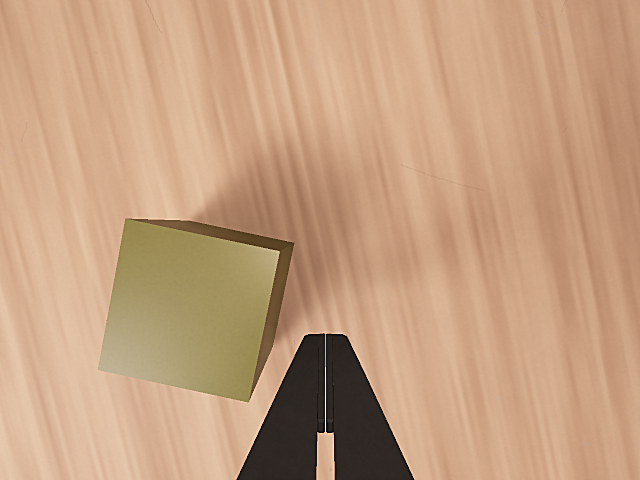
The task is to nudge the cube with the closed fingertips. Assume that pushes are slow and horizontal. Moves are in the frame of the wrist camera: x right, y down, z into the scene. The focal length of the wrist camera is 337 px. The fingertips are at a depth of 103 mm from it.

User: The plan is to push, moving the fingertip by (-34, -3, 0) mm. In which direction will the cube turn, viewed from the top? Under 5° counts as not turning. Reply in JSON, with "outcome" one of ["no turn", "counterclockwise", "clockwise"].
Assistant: {"outcome": "clockwise"}
